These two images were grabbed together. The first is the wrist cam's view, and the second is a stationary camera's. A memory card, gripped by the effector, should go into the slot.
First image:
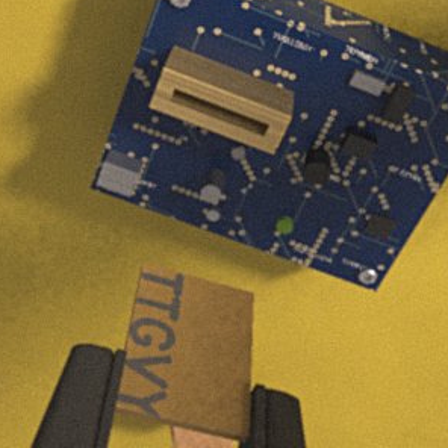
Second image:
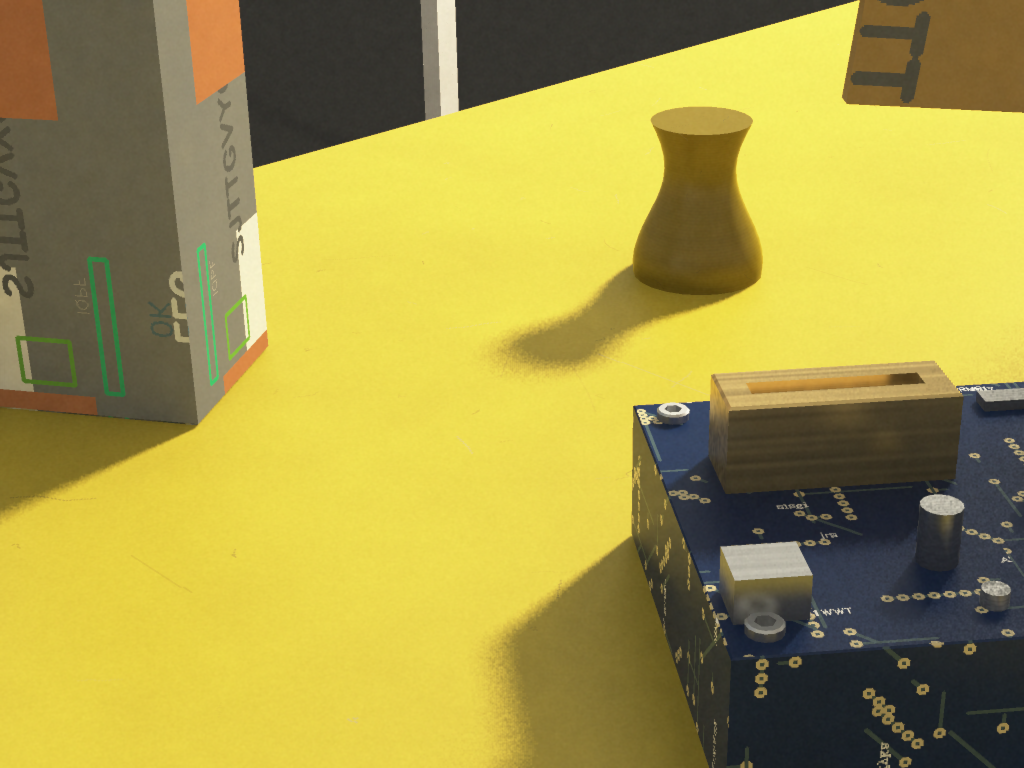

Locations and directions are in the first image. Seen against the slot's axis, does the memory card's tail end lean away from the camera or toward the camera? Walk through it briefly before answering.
If it were straight, the memory card would be seen about 43° from end-on
It's seen about 48° from end-on
Its tail end leans 48 - 43 = 5° away from the camera, so its leading end points toward the camera
So: away
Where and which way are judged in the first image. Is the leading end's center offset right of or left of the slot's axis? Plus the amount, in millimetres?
4.5 mm right
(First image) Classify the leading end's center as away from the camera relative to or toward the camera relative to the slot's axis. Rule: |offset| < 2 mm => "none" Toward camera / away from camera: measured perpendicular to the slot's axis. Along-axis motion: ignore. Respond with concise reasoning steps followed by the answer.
The first image: leading end at (198, 280), slot at (220, 112)
The second image: leading end at (934, 106), slot at (835, 383)
Let g be the gap along the axis, d the offset away from the first image's camera, and s the offset to the right in the first image
s ≈ 4.5 mm
In the first image it looks 34.6 mm out along the axis: 0.5 g + 0.86 d - 0.02 s = 34.6
In the second image it looks 36.2 mm out along the axis: 0.91 g - 0.38 d + 0.18 s = 36.2
Solving: g = 44.8 mm, d = 14.3 mm
So: away
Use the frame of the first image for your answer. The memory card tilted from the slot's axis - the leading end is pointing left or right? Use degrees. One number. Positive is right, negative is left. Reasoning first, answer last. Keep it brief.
Leading end at (198, 280)
30 mm back along its center line: (182, 414)
If it were straight, that would be at (170, 401)
The difference has a component of 14.8 px right
At about 5.83 px/mm, that's 14.8 / 5.83 = 2.5 mm
Its tail end leans asin(2.5 / 30) = 5° that way, so its leading end points left
So: -5
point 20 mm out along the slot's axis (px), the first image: (208, 155)
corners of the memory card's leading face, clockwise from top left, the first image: (144, 261), (254, 292), (250, 298), (141, 268)
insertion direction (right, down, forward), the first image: [0.06, -0.44, 0.90]
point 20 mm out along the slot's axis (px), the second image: (843, 254)
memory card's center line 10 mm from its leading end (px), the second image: (950, 30)
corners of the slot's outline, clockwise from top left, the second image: (745, 382), (917, 372), (925, 383), (751, 393)
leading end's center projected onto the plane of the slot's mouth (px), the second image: (906, 420)
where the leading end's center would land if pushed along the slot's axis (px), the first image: (225, 162)
